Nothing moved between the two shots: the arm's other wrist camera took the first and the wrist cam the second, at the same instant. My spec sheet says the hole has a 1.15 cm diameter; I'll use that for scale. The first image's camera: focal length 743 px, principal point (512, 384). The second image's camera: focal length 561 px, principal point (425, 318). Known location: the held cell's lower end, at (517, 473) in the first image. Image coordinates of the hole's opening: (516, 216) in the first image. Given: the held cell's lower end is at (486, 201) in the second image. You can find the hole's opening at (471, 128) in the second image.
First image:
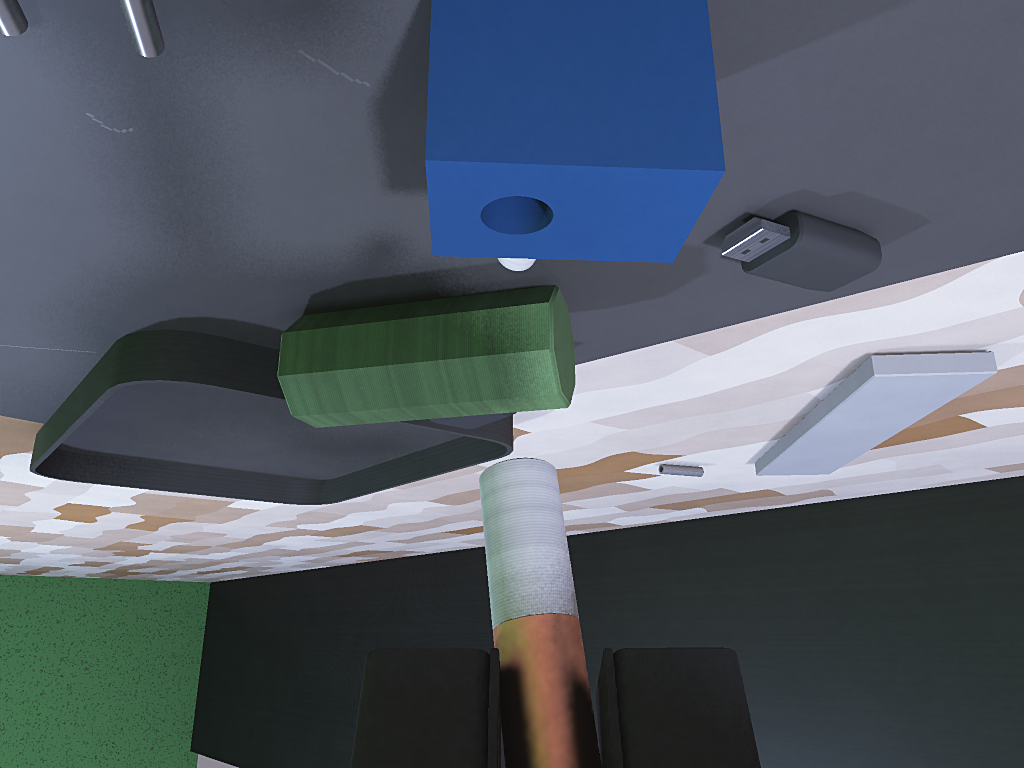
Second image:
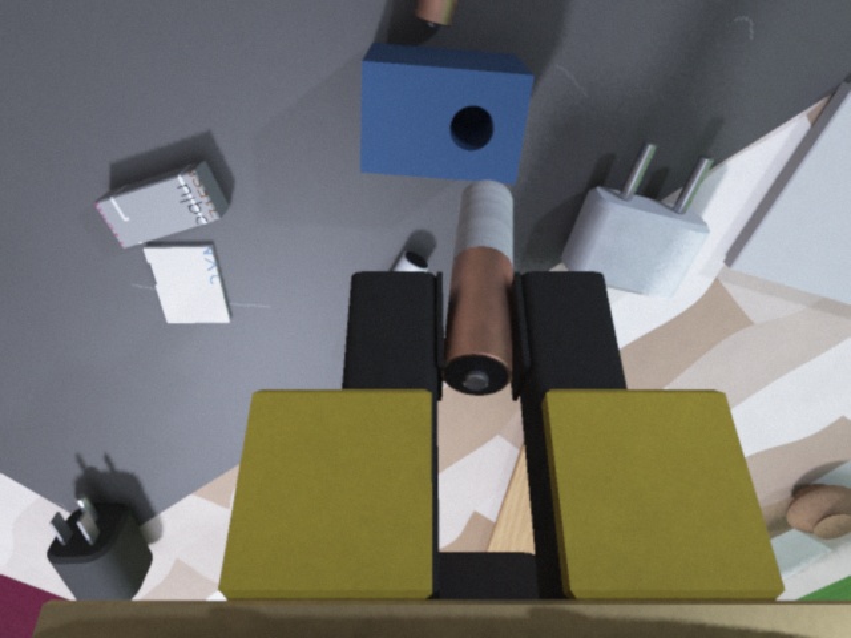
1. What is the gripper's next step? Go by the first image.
Swing the held cell's back end 6° left and 14° away from the camera, pivoting on its tip. Move the held cell 3.5 mm away from the camera. Then push it straight in.

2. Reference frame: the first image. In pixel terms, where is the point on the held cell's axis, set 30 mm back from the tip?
(546, 713)

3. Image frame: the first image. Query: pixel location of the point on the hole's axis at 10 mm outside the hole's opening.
(517, 273)

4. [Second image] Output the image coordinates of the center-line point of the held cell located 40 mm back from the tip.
(477, 355)

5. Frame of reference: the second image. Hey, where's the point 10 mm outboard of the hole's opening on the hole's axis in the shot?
(474, 139)

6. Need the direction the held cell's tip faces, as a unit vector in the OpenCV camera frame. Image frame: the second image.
[0.11, -0.73, 0.68]

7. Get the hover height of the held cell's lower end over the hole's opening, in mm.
41.6 mm

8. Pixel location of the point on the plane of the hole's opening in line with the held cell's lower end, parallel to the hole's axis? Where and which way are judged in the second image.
(471, 142)

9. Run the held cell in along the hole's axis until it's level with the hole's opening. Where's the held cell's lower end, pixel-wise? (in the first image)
(516, 204)

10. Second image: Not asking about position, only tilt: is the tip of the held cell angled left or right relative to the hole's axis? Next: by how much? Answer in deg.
right, 10°

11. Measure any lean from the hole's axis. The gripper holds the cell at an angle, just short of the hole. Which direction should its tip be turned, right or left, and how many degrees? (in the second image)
Left, 10 degrees
